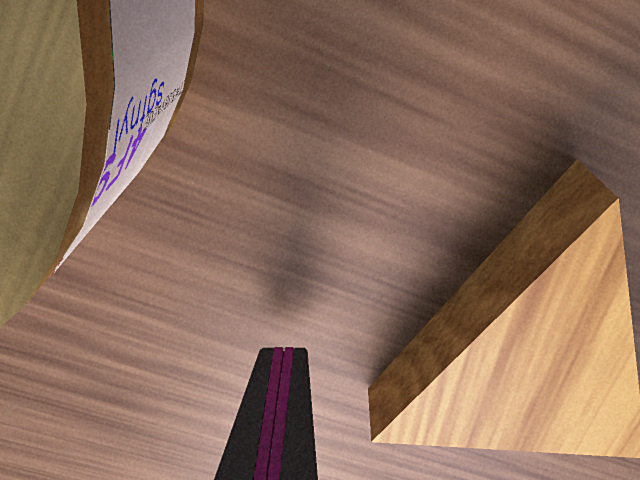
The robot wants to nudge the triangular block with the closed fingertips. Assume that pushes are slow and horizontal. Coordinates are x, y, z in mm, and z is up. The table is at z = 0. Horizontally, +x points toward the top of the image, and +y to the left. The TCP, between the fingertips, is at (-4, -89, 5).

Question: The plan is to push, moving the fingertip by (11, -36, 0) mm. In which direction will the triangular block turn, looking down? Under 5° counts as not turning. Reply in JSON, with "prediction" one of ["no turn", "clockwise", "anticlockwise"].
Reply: {"prediction": "clockwise"}

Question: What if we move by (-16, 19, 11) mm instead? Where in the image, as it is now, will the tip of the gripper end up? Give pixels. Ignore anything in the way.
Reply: (180, 457)
